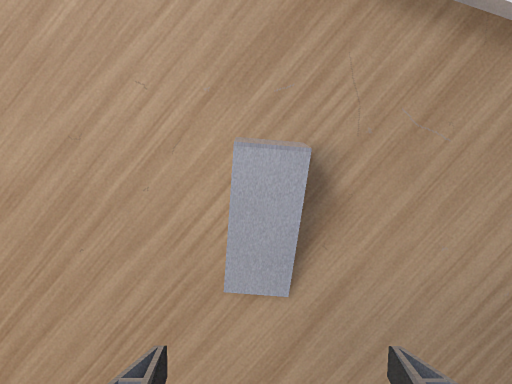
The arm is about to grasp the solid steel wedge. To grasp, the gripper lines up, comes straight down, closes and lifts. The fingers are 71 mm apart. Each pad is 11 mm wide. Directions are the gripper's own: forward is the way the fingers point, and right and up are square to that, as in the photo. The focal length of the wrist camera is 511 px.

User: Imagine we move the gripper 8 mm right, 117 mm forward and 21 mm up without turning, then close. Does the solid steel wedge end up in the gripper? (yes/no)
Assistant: yes
